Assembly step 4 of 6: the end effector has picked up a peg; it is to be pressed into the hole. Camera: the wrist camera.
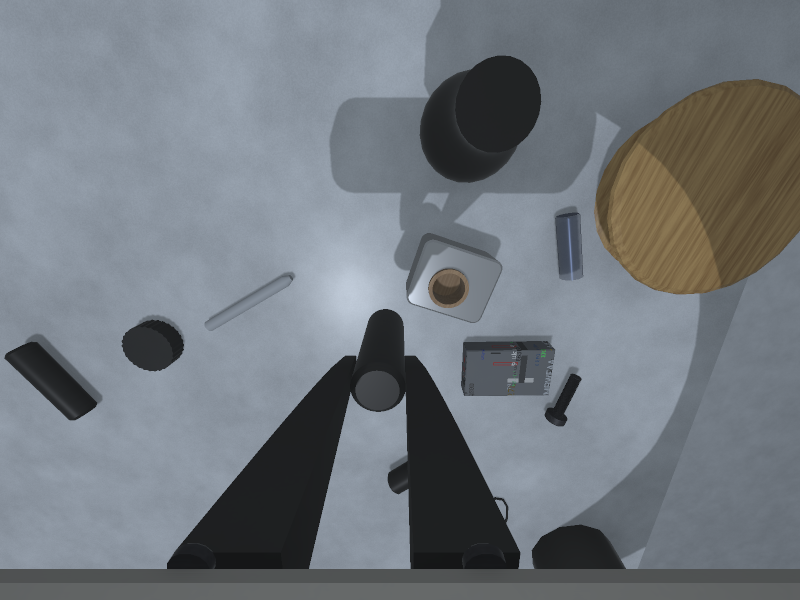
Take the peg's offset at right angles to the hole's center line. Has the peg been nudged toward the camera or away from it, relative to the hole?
Away from it
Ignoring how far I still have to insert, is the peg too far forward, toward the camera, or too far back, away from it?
It's too far back.
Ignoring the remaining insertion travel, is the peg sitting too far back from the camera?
Yes.
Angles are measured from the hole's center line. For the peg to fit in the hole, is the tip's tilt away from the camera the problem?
Yes
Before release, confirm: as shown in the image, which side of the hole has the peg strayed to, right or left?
Left
